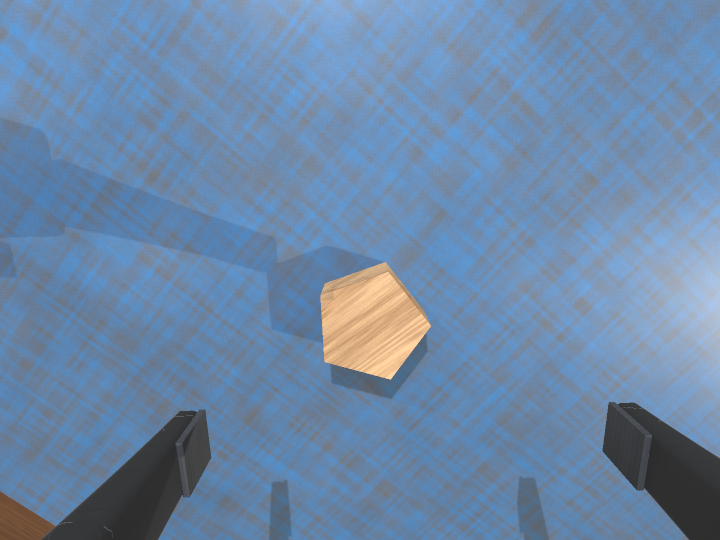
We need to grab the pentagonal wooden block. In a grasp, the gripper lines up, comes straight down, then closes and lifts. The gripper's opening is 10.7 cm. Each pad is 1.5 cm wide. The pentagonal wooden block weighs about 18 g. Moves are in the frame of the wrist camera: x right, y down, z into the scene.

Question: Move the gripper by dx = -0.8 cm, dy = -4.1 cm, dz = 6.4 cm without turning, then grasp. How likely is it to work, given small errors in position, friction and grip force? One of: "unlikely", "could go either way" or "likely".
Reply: could go either way

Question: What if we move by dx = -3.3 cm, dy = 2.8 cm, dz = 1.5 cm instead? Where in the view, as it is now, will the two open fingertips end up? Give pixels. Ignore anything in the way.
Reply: (122, 503) and (467, 498)

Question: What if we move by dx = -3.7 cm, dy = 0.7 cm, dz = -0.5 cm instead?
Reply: (60, 467) and (472, 461)

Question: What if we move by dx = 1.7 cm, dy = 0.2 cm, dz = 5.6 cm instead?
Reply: (300, 381) and (561, 376)

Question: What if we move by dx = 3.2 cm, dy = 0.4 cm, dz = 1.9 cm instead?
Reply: (331, 421) and (669, 415)

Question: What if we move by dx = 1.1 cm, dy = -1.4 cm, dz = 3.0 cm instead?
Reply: (274, 356) and (584, 350)

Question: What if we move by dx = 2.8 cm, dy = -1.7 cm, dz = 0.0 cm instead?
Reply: (312, 371) and (709, 363)

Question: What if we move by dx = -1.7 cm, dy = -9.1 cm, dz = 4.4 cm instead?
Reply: (207, 150) and (487, 142)
